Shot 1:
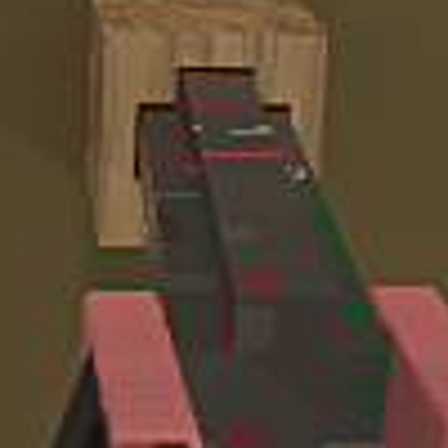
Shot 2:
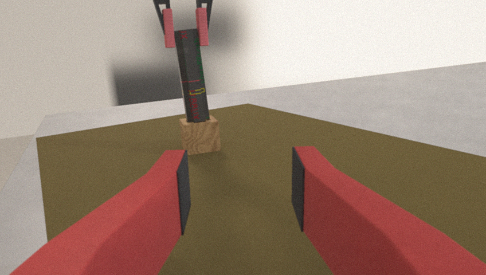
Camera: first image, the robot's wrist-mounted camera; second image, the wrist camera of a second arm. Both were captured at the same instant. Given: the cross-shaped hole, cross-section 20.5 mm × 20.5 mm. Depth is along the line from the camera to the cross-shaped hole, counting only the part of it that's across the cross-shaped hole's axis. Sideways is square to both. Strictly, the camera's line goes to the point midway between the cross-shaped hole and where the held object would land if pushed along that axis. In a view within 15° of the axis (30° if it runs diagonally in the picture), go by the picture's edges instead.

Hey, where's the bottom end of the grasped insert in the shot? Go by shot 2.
(198, 119)
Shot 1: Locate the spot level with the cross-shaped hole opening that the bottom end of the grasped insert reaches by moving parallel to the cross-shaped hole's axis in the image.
(211, 141)
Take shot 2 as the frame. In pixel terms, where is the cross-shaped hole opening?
(198, 120)
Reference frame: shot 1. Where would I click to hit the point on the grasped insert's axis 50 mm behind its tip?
(250, 282)
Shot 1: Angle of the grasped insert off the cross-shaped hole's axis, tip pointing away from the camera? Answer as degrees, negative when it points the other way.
1
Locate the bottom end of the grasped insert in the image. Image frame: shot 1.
(212, 143)
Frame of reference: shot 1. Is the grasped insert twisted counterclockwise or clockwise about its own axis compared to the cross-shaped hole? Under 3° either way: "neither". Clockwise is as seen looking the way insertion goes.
neither
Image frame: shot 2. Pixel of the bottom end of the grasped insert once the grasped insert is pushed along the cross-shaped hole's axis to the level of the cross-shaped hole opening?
(198, 120)
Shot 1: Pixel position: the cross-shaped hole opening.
(212, 142)
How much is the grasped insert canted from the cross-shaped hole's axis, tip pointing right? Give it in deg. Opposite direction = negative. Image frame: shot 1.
3
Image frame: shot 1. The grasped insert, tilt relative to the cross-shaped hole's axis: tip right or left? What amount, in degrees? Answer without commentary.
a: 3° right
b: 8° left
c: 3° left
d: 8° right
a
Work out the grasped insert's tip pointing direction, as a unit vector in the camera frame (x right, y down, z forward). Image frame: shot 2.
[0.11, 0.96, 0.26]
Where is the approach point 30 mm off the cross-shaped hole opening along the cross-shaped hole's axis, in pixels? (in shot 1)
(246, 218)
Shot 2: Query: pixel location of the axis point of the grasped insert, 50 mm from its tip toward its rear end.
(189, 63)
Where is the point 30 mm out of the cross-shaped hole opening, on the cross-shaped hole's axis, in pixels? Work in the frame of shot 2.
(195, 86)
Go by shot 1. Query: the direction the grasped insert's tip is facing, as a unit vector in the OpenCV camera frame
[0.07, -0.27, 0.96]
